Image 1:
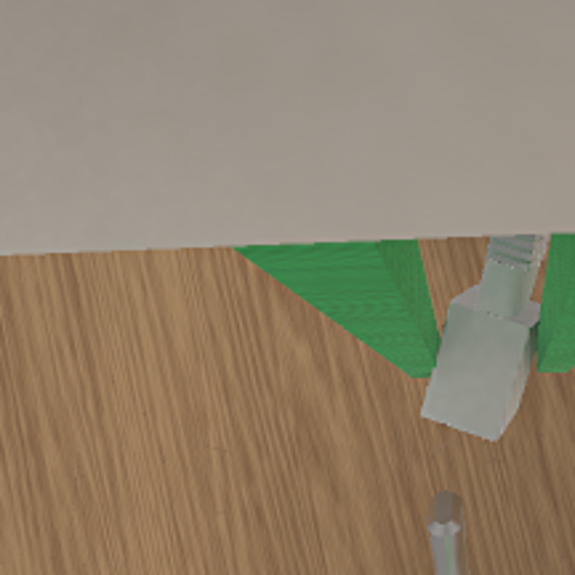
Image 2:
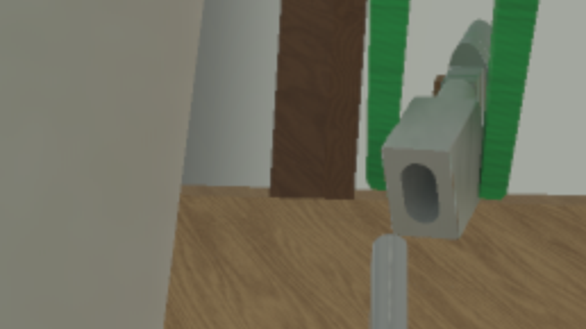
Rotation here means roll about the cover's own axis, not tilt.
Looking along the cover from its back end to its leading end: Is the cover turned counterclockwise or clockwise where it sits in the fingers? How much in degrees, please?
Clockwise, 13°
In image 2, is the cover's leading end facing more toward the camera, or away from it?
Toward
